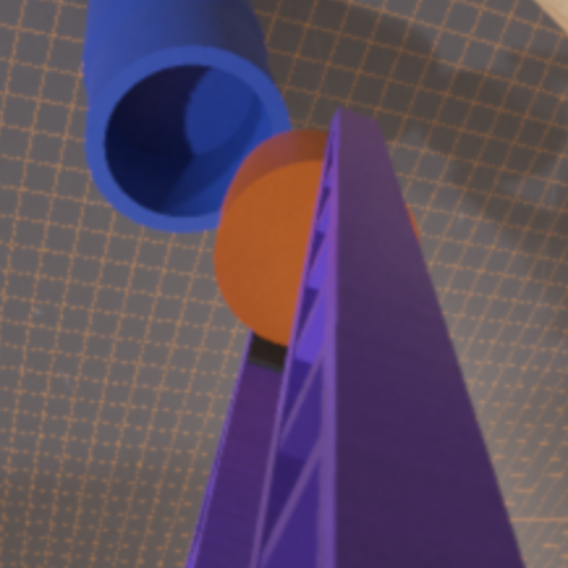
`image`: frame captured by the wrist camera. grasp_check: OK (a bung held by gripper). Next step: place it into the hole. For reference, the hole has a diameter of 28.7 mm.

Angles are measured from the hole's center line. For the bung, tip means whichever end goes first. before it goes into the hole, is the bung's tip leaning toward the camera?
no
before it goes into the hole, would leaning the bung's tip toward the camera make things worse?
no
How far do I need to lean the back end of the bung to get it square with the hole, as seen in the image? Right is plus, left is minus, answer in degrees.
4.1°
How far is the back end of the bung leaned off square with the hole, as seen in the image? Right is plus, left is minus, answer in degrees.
-4.1°
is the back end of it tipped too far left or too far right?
left
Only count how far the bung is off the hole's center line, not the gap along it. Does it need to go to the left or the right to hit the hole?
left
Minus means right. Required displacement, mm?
16.0 mm
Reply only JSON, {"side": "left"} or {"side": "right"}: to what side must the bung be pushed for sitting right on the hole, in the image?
{"side": "left"}
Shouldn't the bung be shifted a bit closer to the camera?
Yes
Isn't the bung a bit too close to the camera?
No
